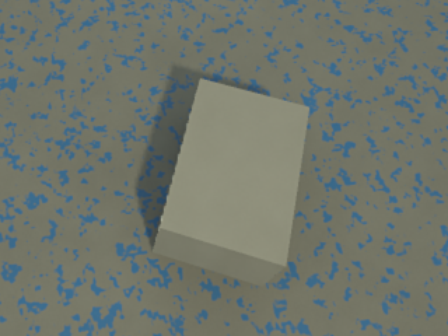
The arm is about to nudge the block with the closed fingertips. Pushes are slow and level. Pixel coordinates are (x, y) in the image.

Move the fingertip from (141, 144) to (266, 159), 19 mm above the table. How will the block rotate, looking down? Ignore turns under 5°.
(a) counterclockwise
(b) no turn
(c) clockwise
c

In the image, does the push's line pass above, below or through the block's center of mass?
Above it

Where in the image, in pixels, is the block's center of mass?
(230, 179)
